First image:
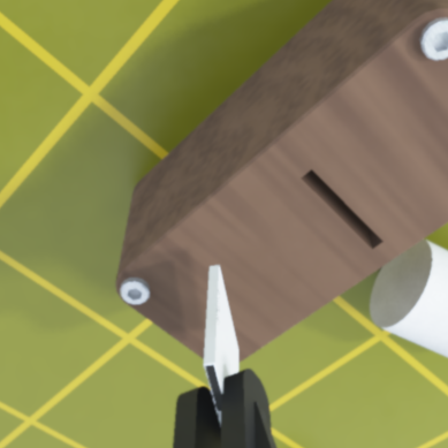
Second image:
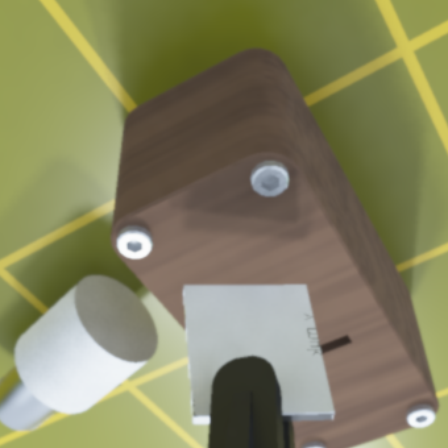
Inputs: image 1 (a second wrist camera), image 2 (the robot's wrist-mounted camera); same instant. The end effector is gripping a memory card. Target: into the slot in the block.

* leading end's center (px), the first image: (224, 309)
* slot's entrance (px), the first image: (343, 211)
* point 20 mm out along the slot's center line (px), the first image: (355, 268)
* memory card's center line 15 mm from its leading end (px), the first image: (223, 352)
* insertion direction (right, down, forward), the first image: [0.01, -0.69, 0.72]
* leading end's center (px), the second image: (244, 288)
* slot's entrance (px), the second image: (300, 357)
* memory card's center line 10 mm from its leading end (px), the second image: (250, 325)
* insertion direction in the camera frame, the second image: [-0.05, -0.73, 0.68]
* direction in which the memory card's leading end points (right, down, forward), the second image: [-0.11, -0.73, 0.68]
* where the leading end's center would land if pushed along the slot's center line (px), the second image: (243, 260)
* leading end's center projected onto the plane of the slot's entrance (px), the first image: (224, 286)

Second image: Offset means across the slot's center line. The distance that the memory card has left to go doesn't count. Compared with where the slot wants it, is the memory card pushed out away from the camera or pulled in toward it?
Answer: Pulled in

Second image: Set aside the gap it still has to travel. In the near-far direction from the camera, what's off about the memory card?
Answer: It's too near the camera.

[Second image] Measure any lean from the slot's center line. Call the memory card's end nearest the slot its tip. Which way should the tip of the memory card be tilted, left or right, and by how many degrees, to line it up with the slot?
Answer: Right, 4 degrees

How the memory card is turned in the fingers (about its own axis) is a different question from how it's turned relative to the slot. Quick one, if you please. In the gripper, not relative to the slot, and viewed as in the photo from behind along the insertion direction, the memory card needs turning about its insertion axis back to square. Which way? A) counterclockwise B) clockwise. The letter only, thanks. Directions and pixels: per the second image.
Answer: A

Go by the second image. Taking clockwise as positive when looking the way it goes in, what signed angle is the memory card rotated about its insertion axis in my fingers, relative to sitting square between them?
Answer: 19°

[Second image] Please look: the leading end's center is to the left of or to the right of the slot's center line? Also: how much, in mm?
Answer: left, 10.3 mm

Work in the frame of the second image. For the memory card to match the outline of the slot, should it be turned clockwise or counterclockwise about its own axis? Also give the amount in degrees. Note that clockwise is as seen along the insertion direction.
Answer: counterclockwise, 34°

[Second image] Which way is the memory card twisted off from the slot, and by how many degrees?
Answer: Clockwise, 34°

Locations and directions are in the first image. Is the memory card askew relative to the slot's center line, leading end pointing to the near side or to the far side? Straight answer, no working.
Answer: far side

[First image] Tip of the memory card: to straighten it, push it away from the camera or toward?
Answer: Toward
